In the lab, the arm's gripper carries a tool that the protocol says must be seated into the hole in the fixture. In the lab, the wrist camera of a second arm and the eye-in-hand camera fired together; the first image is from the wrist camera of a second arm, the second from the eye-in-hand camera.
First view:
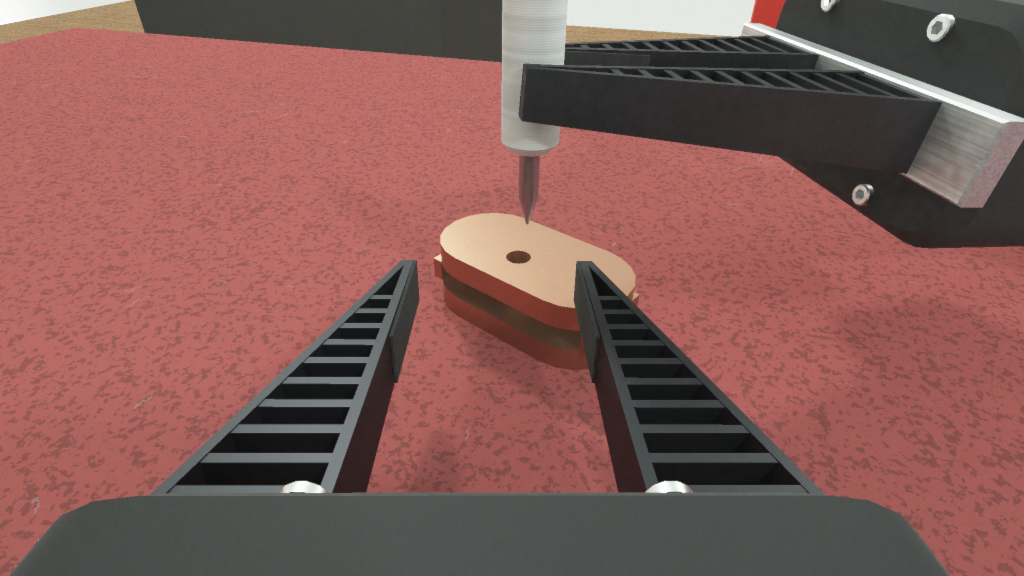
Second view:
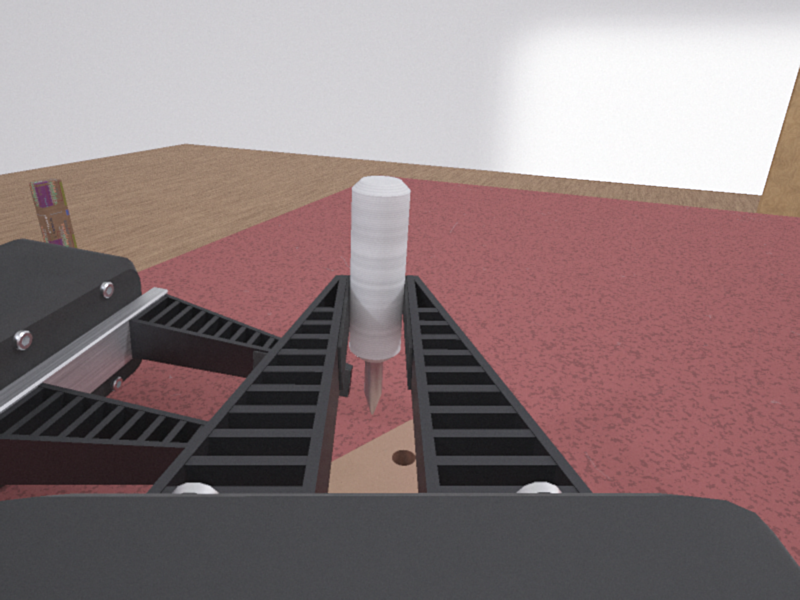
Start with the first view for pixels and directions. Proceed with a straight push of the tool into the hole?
Not yet. Swing the tool's tail end 2.1° toward the camera, pivoting on its bottom. Shift the tool 2.0 mm left and 8.4 mm away from the camera. Then slide it straight in.
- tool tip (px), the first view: (527, 223)
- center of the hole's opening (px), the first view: (518, 257)
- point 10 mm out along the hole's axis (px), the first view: (519, 223)
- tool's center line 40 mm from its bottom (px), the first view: (533, 45)
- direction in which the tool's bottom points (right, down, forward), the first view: [-0.02, 0.84, 0.54]
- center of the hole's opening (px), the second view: (403, 457)
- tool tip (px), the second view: (372, 413)
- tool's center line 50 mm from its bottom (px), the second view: (379, 231)
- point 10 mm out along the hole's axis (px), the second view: (404, 428)
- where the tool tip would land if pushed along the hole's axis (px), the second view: (372, 458)
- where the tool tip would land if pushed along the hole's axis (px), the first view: (525, 274)
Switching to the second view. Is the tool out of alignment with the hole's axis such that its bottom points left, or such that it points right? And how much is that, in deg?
left, 2.1°
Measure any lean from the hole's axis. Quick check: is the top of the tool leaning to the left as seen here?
No.
